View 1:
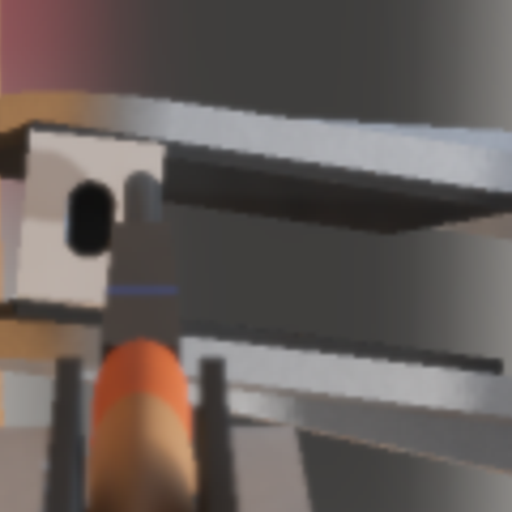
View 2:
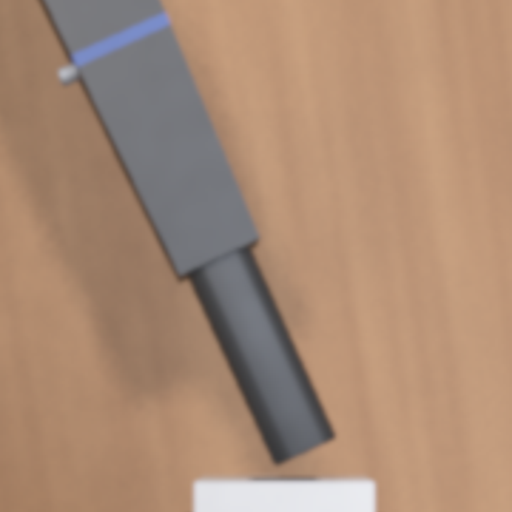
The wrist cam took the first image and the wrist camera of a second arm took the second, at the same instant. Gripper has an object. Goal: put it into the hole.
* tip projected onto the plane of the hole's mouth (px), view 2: (306, 481)
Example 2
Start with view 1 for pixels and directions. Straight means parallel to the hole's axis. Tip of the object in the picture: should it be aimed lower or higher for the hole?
lower
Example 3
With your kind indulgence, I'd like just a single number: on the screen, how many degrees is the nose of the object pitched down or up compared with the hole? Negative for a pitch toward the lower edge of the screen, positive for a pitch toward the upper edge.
+24.8°
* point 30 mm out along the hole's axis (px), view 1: (107, 152)
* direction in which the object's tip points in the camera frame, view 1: [0.01, -0.47, 0.88]
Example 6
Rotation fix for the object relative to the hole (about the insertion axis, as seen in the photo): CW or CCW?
CW
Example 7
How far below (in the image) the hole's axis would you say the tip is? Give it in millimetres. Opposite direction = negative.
-1.0
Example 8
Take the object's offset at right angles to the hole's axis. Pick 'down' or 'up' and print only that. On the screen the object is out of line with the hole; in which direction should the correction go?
down
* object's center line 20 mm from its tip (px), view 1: (141, 302)
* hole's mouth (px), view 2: (284, 479)
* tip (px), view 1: (141, 200)
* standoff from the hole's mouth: 1.8 mm
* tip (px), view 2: (306, 452)
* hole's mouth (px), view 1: (90, 219)
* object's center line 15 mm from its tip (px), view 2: (203, 227)
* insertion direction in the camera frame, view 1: [-0.05, -0.06, 1.00]
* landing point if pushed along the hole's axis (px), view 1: (140, 204)
